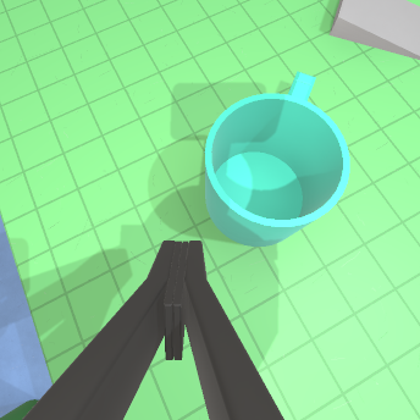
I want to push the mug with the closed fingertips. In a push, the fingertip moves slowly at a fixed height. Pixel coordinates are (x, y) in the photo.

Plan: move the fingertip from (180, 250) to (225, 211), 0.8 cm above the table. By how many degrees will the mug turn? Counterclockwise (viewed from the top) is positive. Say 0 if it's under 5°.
0
